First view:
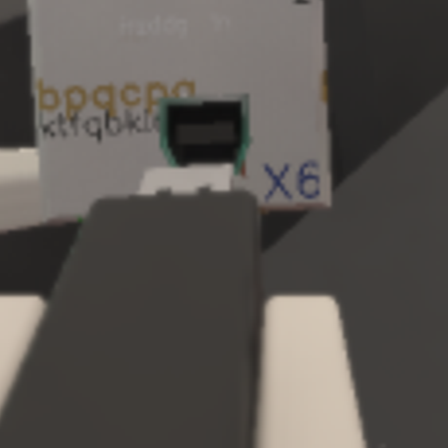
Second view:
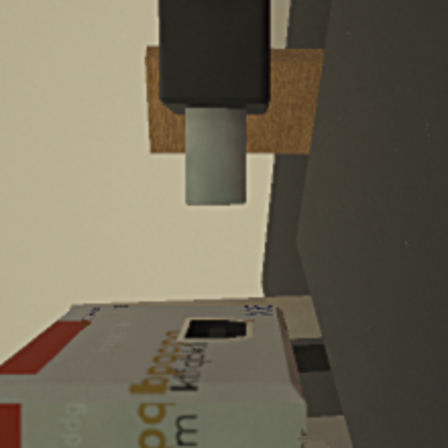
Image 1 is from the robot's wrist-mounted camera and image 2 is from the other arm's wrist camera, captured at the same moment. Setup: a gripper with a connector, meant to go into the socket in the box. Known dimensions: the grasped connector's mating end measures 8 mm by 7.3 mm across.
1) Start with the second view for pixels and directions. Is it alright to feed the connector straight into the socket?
Yes. It's lined up and straight, so push it straight in.
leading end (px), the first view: (192,203)
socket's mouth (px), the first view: (205,136)
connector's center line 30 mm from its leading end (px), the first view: (146,410)
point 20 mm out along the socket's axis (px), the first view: (186,219)
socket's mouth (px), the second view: (217,329)
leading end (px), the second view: (217,203)
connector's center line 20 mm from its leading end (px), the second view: (217,46)
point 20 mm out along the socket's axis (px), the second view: (216,175)
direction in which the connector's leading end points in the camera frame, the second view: [0.00, 1.00, 0.04]
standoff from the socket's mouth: 16.4 mm
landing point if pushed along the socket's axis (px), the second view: (218,328)
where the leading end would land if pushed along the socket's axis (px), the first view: (206,137)
